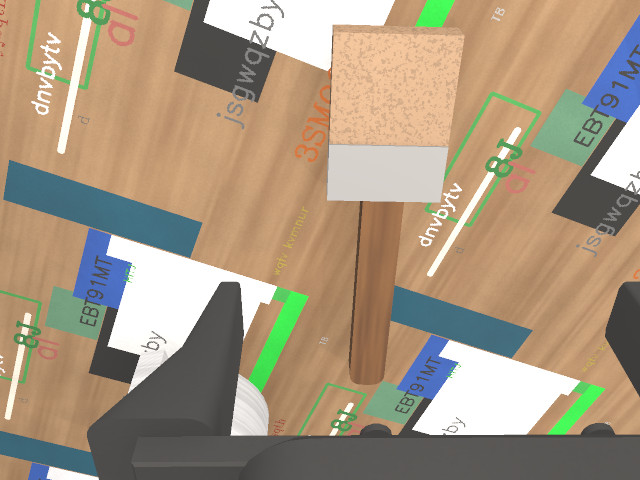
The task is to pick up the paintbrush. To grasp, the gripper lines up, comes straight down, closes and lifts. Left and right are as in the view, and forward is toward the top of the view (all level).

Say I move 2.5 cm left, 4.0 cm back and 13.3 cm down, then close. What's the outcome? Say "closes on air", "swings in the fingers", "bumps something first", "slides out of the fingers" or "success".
bumps something first

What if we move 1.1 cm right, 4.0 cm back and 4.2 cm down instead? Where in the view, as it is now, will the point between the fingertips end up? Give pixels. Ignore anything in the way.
[430, 324]

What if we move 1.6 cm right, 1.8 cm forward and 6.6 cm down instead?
[452, 125]

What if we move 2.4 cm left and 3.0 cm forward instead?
[325, 192]

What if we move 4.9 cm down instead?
[401, 203]

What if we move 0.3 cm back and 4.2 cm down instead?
[404, 225]

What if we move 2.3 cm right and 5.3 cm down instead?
[476, 197]
